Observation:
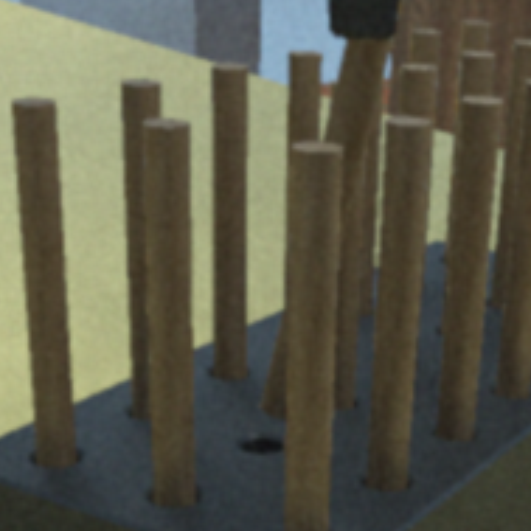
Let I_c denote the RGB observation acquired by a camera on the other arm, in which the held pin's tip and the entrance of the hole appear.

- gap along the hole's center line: 6.9 mm

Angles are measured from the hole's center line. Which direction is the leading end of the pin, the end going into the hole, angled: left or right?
left

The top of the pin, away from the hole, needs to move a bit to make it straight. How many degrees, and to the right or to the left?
11° to the left

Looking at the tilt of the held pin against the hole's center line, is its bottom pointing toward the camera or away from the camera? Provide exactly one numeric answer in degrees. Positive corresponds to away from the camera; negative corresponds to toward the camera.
9
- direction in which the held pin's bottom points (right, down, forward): [-0.23, 0.80, 0.55]
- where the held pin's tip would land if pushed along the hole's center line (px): (278, 446)
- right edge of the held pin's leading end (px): (298, 412)
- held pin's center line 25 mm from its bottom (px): (311, 278)
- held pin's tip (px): (279, 409)
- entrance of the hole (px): (262, 443)
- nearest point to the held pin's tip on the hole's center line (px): (263, 406)

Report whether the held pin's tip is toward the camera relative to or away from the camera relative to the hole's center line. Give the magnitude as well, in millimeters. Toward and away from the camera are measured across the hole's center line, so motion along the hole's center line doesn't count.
1.3 mm toward
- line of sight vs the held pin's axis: 60°
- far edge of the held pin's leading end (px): (280, 399)

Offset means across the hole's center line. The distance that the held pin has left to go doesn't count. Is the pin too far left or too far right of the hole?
right

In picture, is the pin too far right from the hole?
Yes
